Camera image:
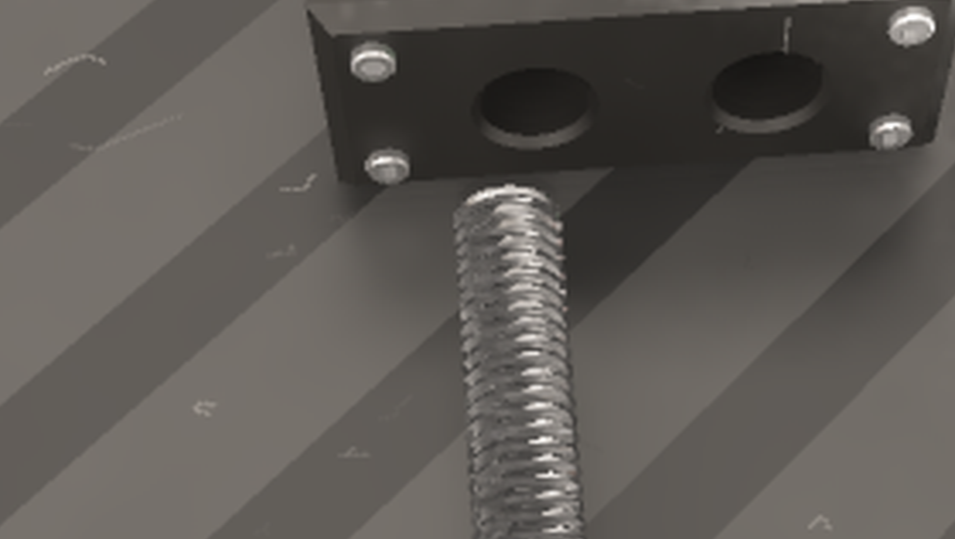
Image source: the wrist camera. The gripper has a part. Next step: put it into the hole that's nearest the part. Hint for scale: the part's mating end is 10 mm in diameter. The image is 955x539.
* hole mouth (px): [535, 109]
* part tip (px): [506, 214]
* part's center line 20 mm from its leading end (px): [519, 403]
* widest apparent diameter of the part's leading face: 103 px
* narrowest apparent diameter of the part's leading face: 58 px
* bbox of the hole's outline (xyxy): [479, 73, 590, 143]
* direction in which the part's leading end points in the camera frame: [-0.07, -0.91, 0.41]
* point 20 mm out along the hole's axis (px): [549, 285]
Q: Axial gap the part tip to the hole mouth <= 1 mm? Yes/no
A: no
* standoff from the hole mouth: 13.2 mm
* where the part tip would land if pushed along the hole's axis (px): [498, 98]
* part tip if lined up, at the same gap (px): [544, 223]
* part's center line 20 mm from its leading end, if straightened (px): [520, 401]
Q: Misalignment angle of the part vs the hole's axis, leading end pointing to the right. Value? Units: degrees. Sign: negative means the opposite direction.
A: 0
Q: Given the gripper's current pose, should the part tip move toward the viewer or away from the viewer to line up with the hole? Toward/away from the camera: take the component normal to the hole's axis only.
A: away
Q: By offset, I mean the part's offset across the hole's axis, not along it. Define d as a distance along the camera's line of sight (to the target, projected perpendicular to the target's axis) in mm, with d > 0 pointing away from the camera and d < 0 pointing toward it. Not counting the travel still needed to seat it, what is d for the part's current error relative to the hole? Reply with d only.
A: -2.0
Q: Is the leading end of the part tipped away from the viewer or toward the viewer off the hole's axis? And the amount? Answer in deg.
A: 1° toward
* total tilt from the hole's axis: 1°
